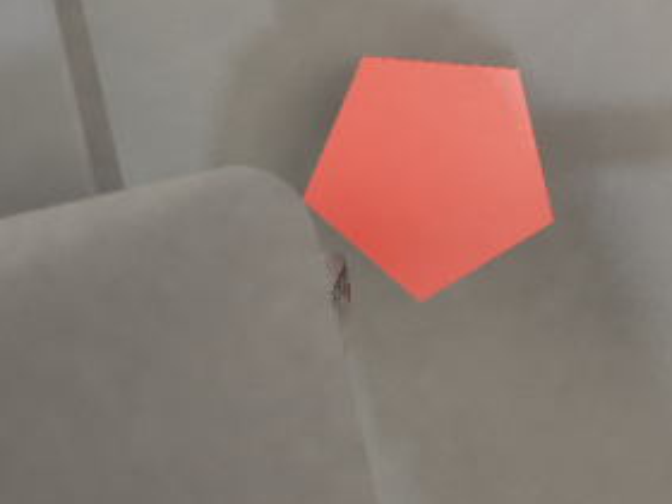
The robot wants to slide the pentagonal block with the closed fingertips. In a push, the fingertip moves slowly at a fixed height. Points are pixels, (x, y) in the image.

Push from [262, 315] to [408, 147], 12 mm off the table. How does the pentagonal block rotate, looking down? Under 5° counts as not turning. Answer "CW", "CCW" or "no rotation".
CW
